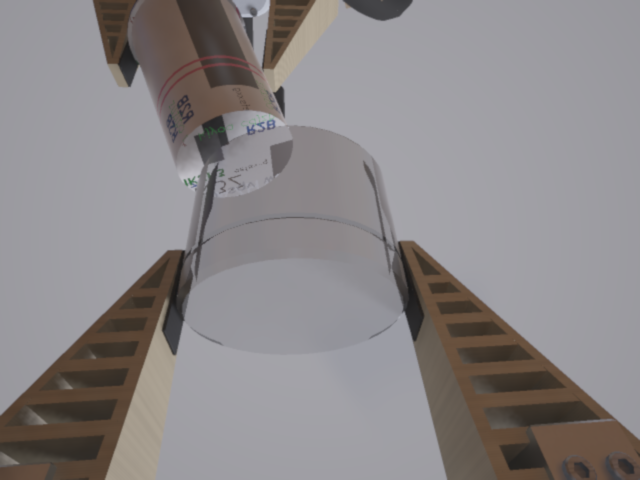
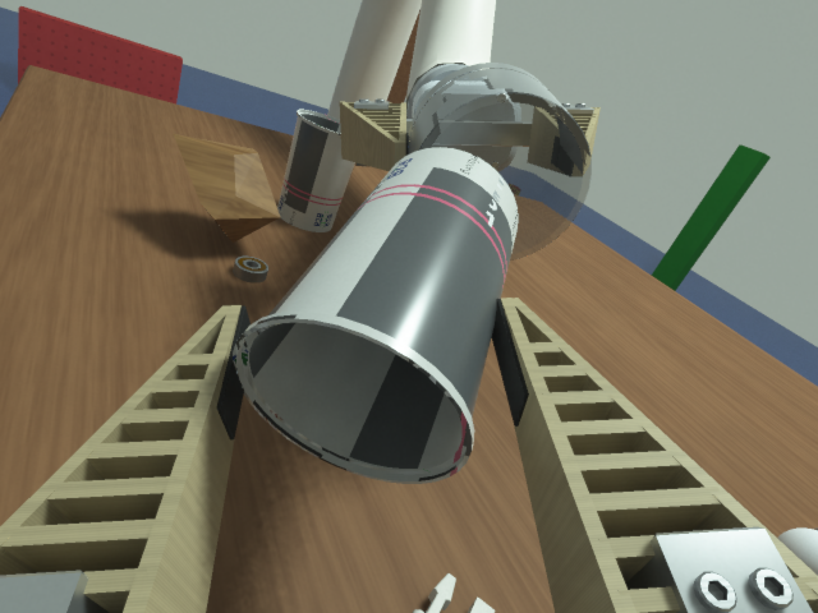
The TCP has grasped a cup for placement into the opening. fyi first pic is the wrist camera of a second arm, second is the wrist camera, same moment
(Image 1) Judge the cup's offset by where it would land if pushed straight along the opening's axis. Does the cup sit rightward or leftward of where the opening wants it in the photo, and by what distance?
Leftward, 21.0 mm
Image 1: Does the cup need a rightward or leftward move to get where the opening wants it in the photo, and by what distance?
Rightward, 21.0 mm
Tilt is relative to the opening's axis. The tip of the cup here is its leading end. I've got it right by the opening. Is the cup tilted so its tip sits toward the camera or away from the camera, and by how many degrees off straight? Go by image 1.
Tip away from the camera, 4°
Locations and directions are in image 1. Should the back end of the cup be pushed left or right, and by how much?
Right, 20°
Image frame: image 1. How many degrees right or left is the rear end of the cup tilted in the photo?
20° left.
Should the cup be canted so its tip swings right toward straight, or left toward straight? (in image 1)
Left
